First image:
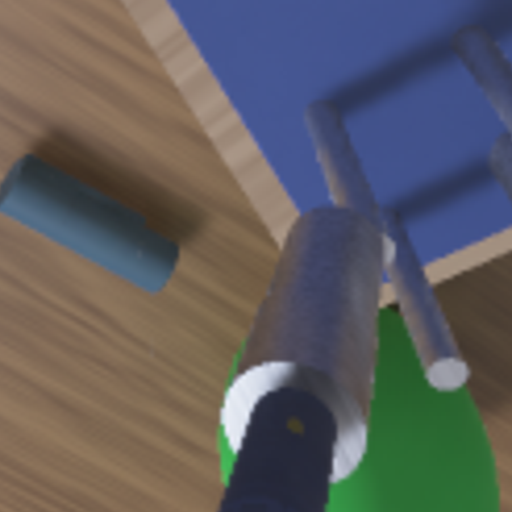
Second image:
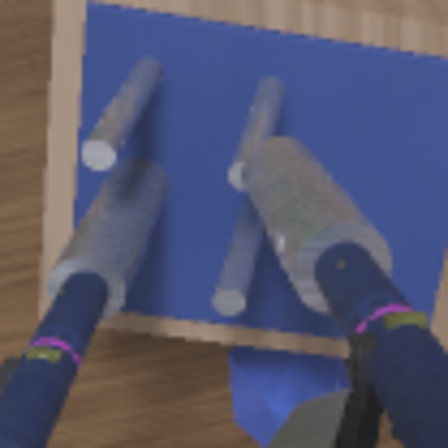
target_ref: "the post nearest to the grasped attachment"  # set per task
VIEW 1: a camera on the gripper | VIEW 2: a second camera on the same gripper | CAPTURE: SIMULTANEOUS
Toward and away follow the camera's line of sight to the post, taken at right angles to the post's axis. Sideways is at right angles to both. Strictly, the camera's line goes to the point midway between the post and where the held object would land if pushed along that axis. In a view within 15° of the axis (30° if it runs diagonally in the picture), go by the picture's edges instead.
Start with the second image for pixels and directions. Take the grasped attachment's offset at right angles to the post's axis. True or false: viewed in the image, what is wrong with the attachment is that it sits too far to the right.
True
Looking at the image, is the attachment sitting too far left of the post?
No
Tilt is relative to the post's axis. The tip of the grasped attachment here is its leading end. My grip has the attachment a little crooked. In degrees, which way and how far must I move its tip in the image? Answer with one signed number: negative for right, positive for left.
-16°
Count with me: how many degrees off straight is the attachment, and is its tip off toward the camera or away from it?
12 degrees, away from the camera.
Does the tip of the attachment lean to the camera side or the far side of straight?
It leans to the far side, by 12°.
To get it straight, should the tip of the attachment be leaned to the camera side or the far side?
Lean it 12° to the camera side.
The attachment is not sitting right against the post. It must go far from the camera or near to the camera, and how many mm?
Far from the camera, by 4 mm.
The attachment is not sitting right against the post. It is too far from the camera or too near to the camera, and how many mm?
Too near to the camera, by 4 mm.
